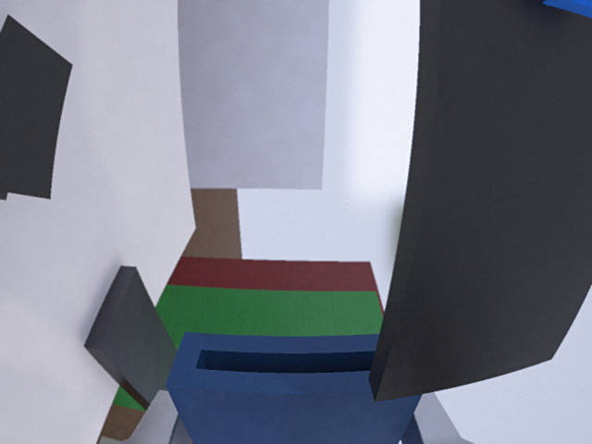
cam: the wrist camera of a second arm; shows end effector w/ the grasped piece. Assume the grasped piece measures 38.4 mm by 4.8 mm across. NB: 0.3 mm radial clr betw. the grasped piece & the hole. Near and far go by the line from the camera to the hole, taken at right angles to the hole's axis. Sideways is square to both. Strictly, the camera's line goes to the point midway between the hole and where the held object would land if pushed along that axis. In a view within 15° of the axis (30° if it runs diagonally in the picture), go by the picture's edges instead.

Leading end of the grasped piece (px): (472, 372)
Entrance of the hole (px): (295, 362)
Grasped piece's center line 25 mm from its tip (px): (525, 250)
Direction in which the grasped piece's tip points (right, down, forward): [-0.01, 0.91, 0.42]
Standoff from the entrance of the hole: 0.6 cm
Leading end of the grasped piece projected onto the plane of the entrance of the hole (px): (462, 391)

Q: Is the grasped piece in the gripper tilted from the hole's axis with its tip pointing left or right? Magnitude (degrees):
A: Left, 0.7°

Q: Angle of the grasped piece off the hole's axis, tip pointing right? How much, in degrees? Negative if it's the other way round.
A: -0.7

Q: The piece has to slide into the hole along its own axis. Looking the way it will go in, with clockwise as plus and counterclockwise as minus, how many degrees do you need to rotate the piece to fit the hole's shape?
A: +3.8°
